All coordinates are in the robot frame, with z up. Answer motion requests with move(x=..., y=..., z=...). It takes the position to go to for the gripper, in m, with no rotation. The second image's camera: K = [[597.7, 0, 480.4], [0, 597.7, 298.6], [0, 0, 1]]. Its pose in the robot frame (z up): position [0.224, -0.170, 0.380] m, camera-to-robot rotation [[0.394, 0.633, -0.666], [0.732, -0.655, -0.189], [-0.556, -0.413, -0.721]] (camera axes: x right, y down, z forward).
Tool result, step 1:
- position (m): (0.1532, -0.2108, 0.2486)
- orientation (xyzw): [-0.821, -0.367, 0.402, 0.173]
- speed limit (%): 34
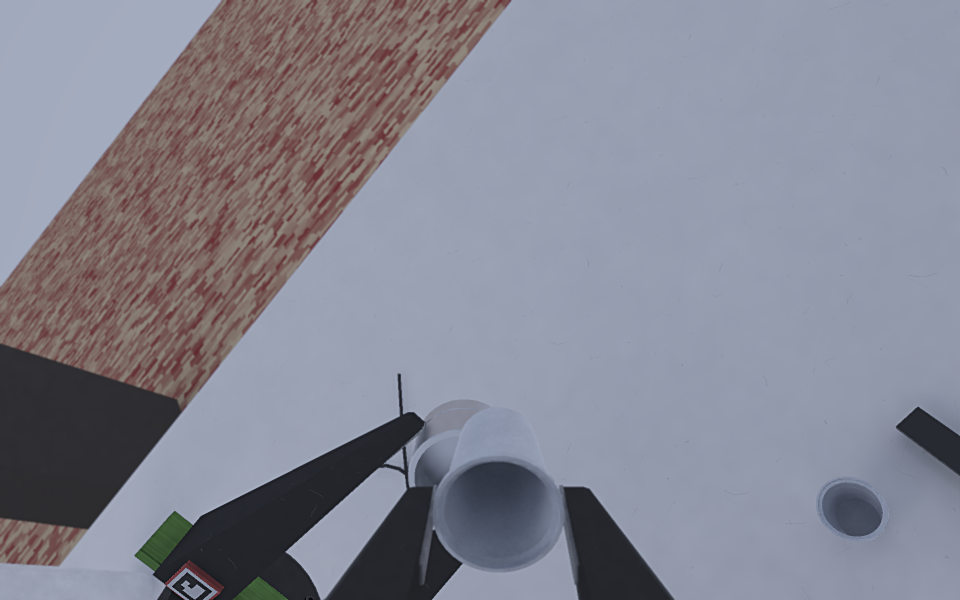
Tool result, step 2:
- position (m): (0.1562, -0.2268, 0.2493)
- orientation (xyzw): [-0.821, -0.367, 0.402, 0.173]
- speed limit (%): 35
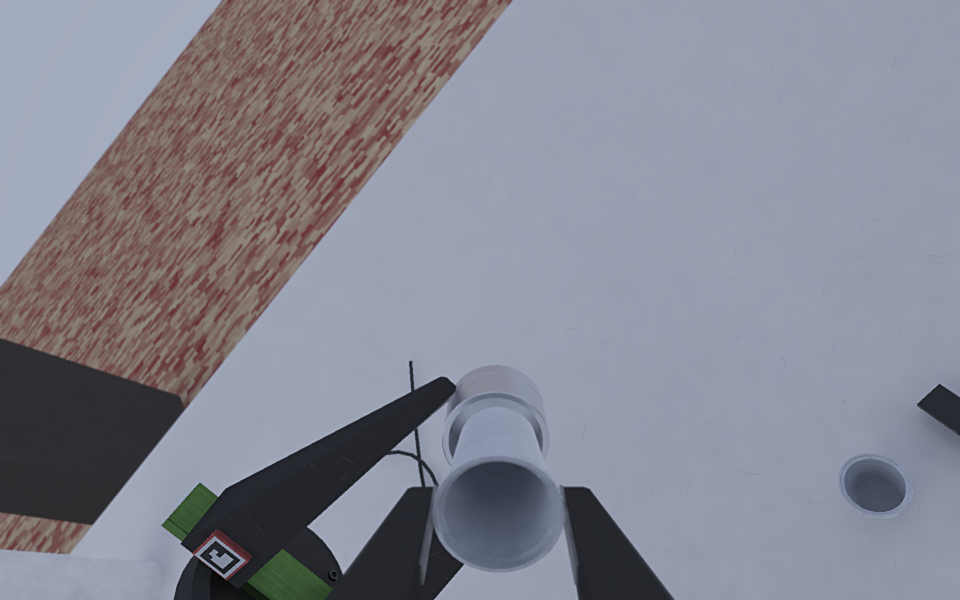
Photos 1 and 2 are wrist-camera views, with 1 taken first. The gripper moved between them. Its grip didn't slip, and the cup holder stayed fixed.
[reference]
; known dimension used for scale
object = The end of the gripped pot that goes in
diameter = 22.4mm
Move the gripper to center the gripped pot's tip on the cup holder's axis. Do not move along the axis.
move(x=0.1593, y=-0.2324, z=0.2452)
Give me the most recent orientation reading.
[-0.821, -0.367, 0.402, 0.173]
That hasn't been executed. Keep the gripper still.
move(x=0.1562, y=-0.2268, z=0.2493)
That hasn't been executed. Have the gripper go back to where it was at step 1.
move(x=0.1532, y=-0.2108, z=0.2486)
